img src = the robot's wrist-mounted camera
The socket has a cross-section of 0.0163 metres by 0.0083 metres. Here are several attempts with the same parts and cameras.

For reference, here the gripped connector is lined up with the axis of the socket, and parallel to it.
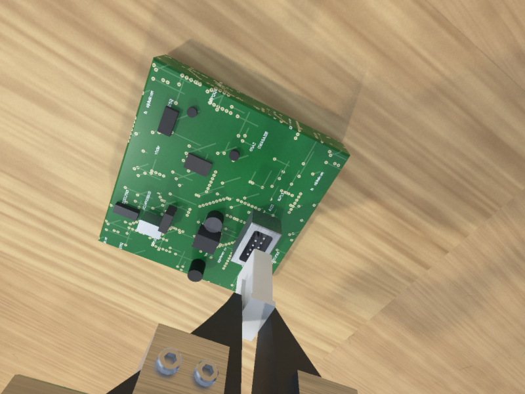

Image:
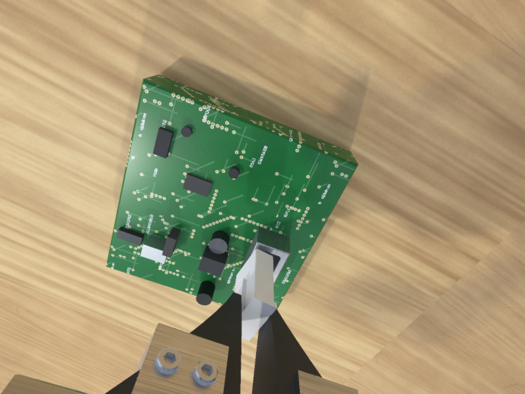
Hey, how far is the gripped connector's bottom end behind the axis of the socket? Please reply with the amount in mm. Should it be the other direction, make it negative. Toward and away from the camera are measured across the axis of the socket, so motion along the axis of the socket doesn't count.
-2.2
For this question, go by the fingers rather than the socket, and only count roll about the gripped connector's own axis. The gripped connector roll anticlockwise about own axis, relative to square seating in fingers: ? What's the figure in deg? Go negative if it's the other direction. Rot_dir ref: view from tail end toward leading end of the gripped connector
-5
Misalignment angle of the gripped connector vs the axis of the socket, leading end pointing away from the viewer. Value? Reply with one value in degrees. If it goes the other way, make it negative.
-1
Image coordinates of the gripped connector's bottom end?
x=254, y=266
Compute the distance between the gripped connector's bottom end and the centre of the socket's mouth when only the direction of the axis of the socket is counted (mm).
1.5

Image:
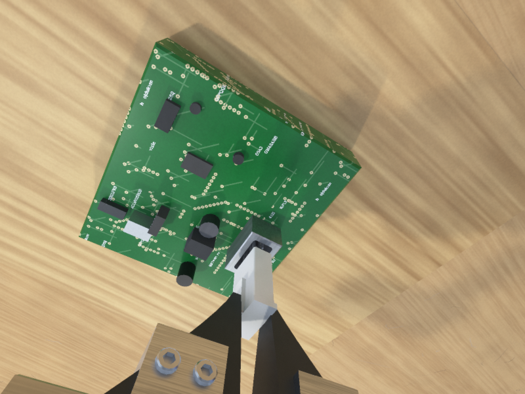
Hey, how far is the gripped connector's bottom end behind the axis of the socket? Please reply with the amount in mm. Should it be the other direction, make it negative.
0.0
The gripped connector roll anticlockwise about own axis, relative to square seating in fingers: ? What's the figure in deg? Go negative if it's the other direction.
-5
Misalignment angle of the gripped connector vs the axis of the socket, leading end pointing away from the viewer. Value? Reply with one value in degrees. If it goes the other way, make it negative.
0
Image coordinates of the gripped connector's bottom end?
x=252, y=263
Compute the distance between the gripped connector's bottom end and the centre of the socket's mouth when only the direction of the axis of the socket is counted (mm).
2.8

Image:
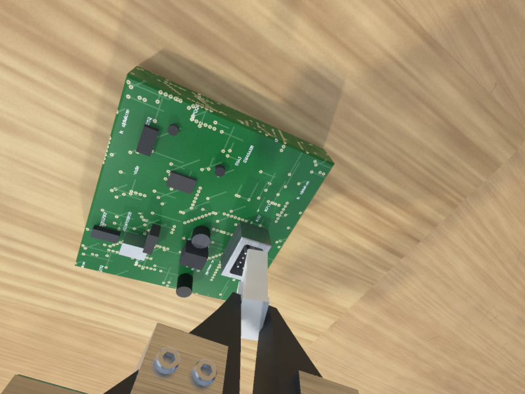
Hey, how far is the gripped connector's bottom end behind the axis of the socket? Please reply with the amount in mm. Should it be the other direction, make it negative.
-4.6
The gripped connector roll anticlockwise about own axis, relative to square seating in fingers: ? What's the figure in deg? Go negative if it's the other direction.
15
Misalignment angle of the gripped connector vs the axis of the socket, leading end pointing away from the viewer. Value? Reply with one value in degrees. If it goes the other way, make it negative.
4
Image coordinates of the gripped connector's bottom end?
x=254, y=266
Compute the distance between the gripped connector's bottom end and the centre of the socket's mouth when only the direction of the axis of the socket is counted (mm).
8.3

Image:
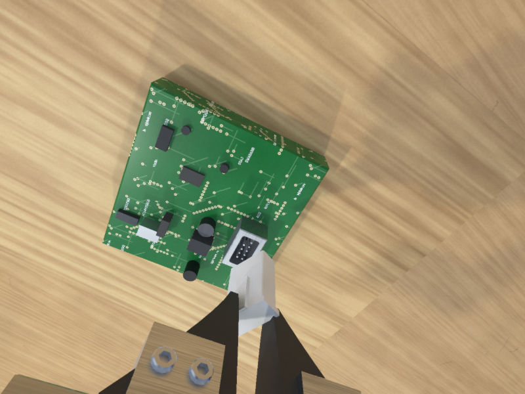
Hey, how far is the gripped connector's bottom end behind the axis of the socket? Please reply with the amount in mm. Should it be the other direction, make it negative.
-10.7
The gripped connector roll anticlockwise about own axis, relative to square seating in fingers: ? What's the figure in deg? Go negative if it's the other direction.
-28
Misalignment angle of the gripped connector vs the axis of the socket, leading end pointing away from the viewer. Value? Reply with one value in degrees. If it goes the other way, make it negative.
1
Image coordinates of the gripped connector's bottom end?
x=252, y=265
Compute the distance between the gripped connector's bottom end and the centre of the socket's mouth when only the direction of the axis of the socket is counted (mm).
21.0

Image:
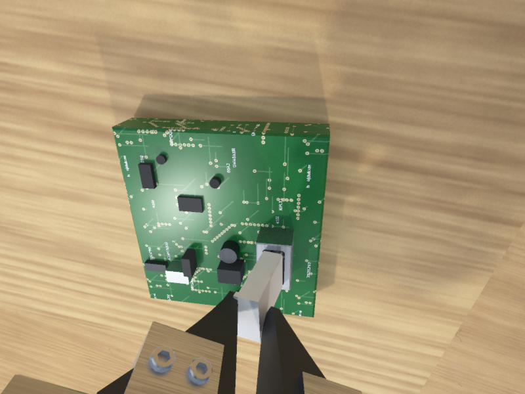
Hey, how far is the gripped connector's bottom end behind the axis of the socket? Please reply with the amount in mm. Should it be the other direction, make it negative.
-0.2
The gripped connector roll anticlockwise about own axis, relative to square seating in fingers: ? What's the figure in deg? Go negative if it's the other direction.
29
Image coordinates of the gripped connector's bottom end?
x=273, y=269
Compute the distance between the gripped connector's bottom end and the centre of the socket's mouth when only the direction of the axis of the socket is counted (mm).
0.9

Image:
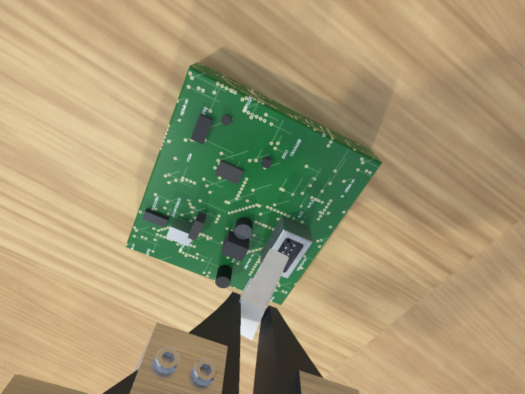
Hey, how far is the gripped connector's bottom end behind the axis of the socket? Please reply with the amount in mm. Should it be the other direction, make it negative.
-4.2
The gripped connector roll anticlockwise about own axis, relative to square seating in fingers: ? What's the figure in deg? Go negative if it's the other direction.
12
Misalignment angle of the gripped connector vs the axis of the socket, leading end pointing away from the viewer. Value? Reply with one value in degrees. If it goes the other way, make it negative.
-3
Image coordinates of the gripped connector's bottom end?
x=274, y=265
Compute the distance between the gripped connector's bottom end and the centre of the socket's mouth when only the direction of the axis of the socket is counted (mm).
11.0

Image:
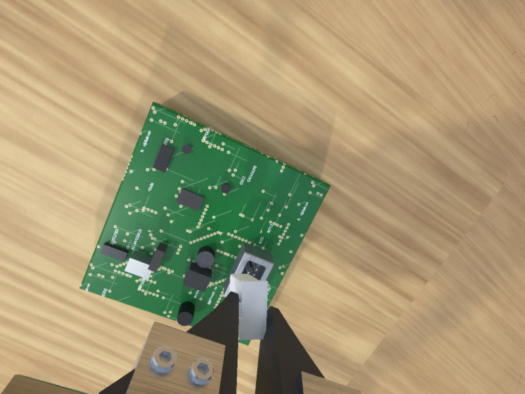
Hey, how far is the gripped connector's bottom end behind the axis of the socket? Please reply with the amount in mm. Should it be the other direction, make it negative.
0.6
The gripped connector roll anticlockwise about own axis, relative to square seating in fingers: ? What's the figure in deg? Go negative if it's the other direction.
19
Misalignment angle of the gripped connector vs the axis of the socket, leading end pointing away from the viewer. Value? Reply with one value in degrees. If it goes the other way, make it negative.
19
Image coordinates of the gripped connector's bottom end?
x=238, y=294
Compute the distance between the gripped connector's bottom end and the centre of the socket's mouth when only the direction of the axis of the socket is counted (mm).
8.7
